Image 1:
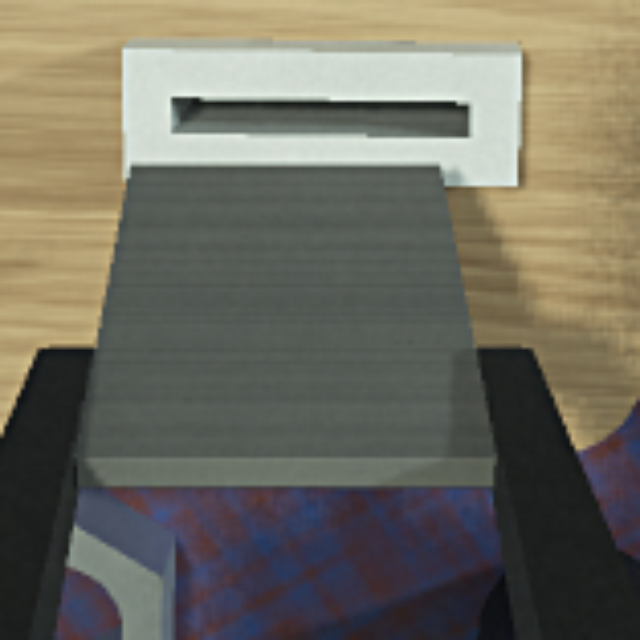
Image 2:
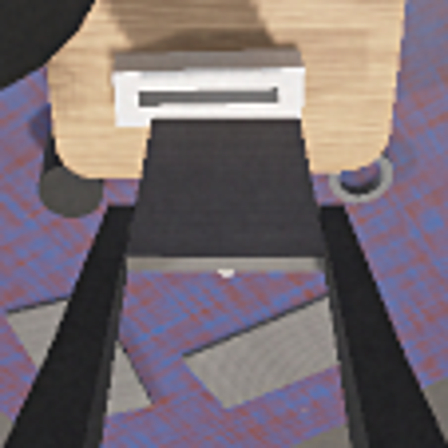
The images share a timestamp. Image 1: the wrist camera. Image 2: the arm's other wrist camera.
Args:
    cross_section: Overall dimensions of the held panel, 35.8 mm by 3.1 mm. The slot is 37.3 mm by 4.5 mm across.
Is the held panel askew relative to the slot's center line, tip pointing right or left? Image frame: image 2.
right
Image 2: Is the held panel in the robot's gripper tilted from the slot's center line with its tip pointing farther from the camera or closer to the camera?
farther
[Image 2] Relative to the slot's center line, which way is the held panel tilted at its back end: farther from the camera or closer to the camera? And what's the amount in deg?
11 degrees closer
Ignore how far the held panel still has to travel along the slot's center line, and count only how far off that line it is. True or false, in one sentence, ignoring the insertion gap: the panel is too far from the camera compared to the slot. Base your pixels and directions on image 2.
False, it is not too far from the camera.
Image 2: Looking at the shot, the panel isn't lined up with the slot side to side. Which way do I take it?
Left
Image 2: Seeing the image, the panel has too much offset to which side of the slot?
The right
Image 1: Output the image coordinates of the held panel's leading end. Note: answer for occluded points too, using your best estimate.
(285, 176)
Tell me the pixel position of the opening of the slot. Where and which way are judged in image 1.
(320, 118)
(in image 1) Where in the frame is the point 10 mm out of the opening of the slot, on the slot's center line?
(316, 132)
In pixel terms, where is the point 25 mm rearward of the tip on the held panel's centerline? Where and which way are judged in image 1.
(285, 267)
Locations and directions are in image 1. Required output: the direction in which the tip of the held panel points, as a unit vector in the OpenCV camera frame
[0.00, -0.46, 0.89]
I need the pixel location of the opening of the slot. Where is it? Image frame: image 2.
(209, 97)
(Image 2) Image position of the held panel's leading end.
(225, 121)
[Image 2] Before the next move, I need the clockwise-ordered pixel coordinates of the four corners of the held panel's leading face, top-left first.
(152, 116), (299, 116), (299, 127), (152, 127)
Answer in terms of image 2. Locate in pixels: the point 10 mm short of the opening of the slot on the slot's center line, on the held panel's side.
(211, 117)
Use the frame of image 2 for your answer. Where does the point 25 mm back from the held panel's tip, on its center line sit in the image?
(225, 165)
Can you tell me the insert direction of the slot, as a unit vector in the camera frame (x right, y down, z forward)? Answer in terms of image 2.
[-0.06, -0.61, 0.79]
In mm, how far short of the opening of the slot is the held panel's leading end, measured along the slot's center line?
18.0 mm
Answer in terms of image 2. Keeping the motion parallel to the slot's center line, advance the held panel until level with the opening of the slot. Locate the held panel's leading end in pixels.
(221, 84)
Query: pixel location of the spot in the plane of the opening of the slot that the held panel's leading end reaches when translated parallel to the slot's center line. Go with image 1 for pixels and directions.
(294, 146)
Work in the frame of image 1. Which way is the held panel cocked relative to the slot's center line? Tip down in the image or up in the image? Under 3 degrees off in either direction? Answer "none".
up
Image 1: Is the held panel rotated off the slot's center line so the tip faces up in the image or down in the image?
up
